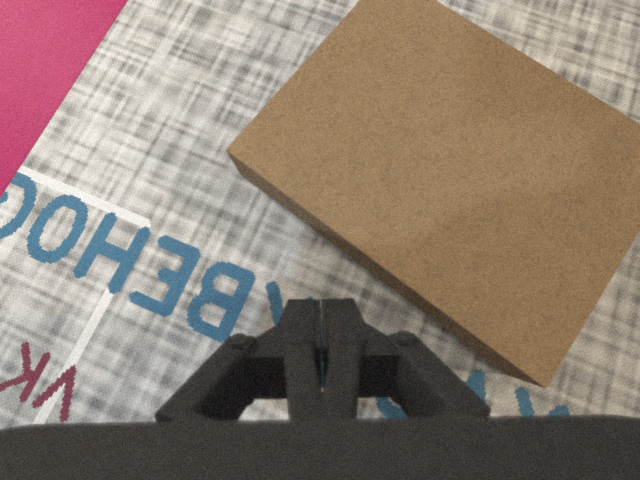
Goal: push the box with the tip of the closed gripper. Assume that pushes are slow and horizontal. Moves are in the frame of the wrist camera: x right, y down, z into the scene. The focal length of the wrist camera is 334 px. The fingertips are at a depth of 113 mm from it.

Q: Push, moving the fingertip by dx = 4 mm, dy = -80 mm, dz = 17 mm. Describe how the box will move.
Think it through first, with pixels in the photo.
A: The push goes from (321, 317) to (331, 100).
In the photo, it goes mostly up.
The center of mass is at (443, 164). Projected to the push's height, it's at (440, 168).
The push's line passes left of the center of mass.
Pushing up, left of the center of mass, turns it clockwise.
Answer: It slides, and turns clockwise by about 35° (seen from above).
